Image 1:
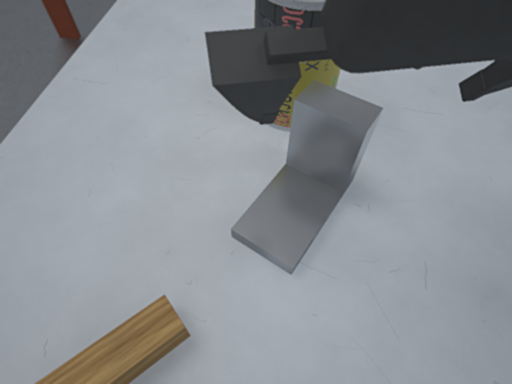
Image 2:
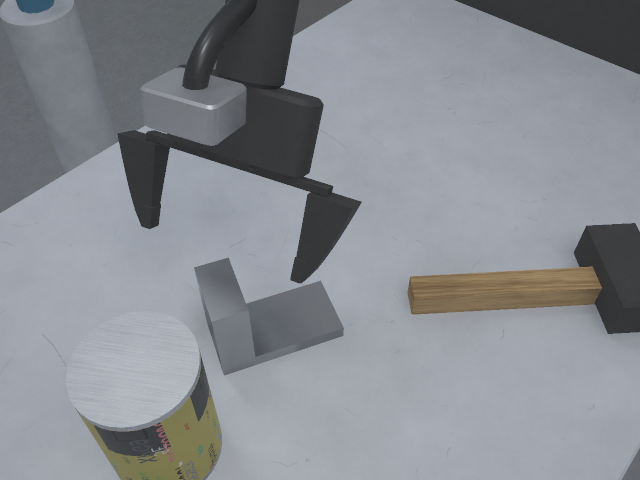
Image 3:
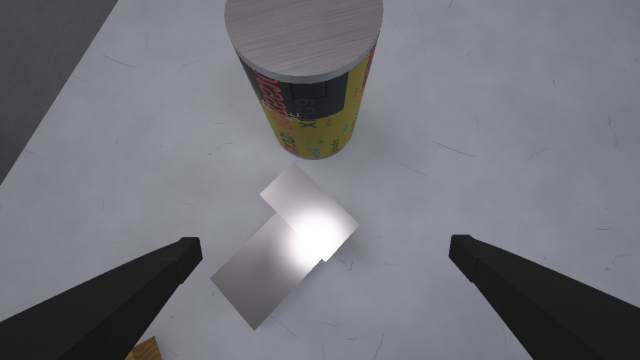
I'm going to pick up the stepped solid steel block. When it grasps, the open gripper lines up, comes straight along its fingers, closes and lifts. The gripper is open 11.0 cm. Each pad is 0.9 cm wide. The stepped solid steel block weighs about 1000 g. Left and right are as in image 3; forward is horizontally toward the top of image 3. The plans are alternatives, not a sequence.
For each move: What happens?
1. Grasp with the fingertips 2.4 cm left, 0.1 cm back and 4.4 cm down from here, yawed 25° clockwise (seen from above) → A finger catches its edge, and pushes it aside.
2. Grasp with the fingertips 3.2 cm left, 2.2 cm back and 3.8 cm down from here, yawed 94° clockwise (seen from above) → A finger hits the stepped solid steel block on the way in.
